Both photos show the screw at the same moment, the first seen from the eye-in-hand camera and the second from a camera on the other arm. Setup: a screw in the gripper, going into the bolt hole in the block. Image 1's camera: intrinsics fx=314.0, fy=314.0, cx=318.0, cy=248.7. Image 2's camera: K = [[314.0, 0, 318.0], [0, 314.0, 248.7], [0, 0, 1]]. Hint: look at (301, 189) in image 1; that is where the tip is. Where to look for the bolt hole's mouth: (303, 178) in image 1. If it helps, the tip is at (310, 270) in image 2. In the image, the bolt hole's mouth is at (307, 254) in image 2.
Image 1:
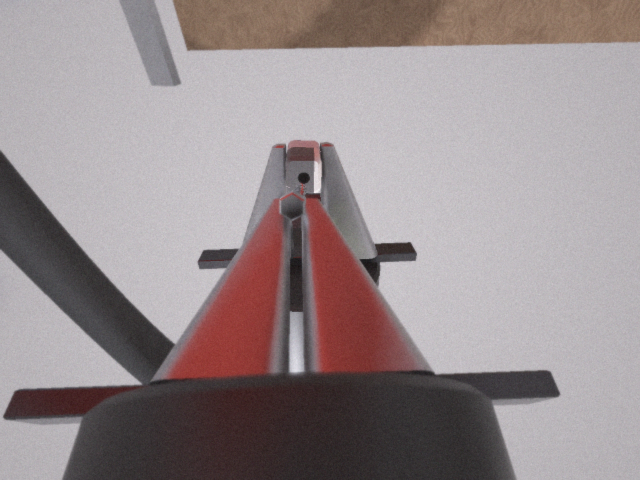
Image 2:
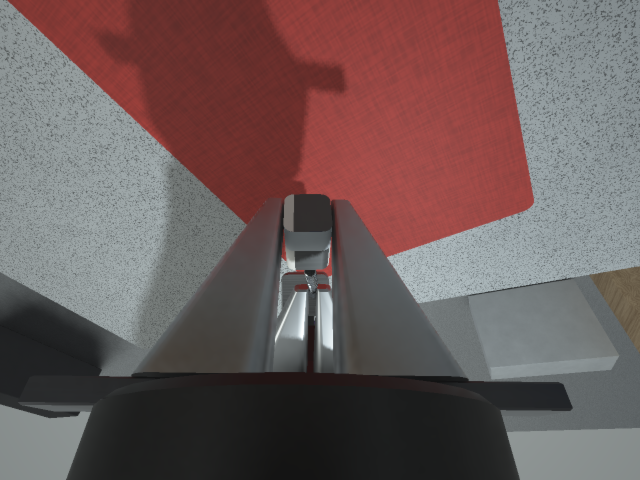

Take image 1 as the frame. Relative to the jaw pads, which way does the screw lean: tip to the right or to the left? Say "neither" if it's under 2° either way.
Right
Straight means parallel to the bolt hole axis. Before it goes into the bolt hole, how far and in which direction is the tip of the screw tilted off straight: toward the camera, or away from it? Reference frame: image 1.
17° away from the camera
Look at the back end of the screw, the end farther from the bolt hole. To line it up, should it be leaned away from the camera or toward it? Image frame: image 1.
Away
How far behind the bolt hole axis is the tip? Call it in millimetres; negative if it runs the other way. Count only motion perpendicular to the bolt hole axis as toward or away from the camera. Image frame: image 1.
+1
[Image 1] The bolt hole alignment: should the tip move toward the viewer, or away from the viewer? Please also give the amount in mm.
1 mm toward
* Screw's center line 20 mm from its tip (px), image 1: (296, 198)
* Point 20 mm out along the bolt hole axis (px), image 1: (303, 200)
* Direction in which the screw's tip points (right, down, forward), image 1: [0.03, -0.34, 0.94]
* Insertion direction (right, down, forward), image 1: [-0.03, -0.60, 0.80]
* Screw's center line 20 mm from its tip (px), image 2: (312, 283)
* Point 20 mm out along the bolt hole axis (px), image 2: (307, 283)
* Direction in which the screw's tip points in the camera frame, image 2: [-0.03, -0.37, -0.93]
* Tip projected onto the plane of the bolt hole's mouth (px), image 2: (310, 255)
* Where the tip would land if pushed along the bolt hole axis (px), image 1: (301, 179)
